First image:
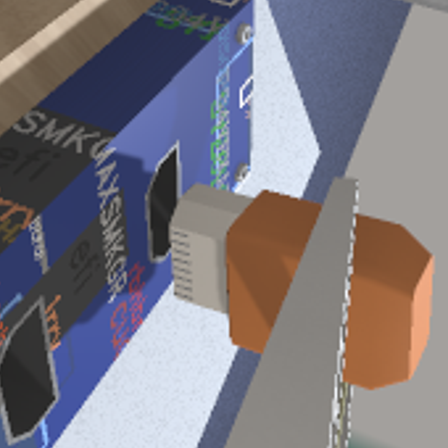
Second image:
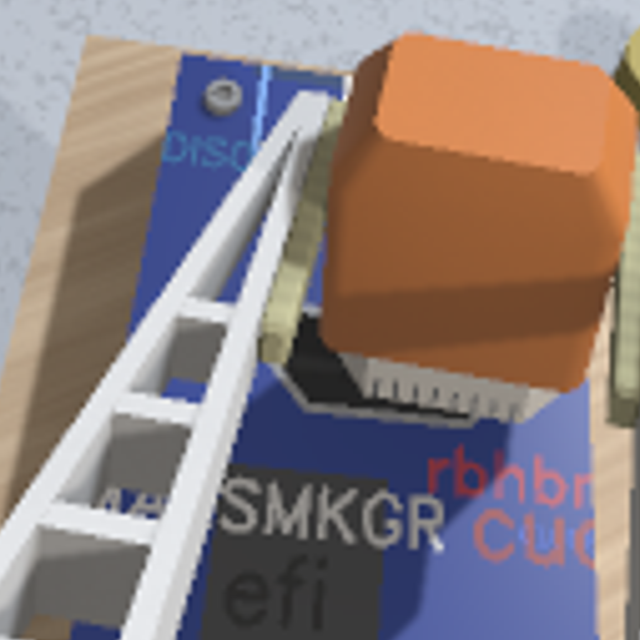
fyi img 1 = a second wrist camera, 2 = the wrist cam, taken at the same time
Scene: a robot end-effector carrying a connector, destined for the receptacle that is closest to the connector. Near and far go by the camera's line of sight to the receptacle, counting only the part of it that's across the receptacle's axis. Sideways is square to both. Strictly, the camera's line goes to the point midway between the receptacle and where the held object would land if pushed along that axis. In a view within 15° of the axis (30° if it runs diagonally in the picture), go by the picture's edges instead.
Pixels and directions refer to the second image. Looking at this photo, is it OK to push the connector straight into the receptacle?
No. Tilt the connector's back end 6.4 degrees to the right and 3.2 degrees away from the viewer, pivoting on its tip. Twist it 7.7 degrees anticlockwise, as seen from its back end. Shift the connector 5.6 mm to the left. Then guide it straight in.
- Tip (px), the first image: [184, 247]
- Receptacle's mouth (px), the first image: [164, 209]
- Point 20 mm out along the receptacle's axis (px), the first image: [265, 246]
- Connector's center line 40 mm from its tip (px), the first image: [395, 309]
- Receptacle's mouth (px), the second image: [390, 366]
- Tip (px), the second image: [450, 366]
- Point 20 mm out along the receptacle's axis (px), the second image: [429, 260]
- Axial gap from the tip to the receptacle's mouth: 5.3 mm
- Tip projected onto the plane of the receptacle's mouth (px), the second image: [439, 392]
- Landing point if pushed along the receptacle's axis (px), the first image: [159, 237]
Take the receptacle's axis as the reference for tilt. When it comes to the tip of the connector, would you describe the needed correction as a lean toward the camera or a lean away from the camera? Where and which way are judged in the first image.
Toward
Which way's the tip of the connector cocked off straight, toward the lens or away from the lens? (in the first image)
Away
